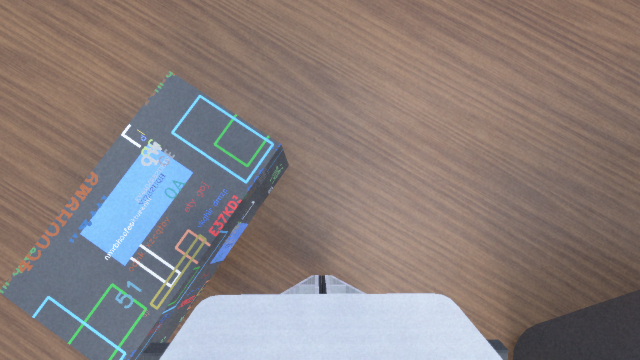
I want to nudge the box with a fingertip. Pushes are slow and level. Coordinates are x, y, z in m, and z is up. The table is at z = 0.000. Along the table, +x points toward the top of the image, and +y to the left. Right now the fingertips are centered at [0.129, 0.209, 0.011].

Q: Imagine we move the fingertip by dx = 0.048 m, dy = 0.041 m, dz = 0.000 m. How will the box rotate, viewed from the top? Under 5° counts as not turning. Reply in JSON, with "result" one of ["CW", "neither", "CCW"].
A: {"result": "CCW"}
